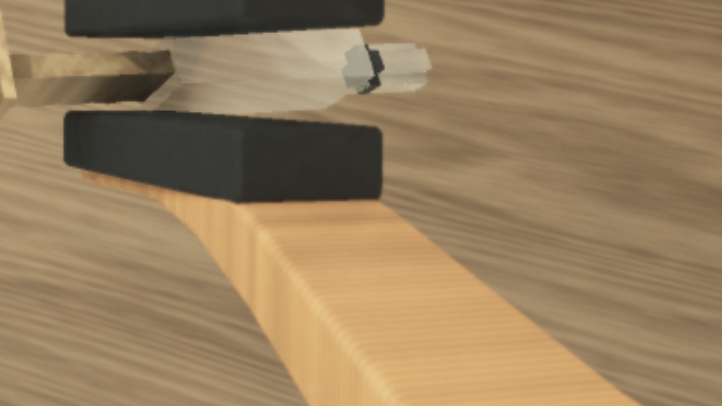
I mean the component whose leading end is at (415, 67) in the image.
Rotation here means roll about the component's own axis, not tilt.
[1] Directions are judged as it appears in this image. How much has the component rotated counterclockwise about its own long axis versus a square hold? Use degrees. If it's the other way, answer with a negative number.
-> +25
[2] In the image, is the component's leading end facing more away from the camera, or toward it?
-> Away
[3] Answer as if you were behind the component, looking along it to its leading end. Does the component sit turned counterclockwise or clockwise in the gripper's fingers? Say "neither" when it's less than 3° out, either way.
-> Counterclockwise
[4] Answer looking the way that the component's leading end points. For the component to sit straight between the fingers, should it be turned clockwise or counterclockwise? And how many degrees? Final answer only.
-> 25° clockwise
